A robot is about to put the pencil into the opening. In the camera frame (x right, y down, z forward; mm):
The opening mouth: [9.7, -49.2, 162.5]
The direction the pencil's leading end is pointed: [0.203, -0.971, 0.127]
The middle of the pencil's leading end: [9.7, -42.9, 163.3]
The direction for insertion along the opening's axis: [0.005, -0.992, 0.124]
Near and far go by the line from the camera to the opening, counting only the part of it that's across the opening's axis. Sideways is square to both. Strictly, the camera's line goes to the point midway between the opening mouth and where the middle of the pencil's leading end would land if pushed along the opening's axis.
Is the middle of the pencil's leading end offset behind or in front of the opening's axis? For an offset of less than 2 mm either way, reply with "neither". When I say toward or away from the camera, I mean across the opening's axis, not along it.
neither
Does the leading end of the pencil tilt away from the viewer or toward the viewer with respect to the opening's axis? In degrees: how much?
away, 1°
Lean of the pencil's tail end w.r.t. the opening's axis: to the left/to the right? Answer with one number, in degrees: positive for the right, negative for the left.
-11
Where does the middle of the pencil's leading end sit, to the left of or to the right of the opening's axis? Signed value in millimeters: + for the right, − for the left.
0
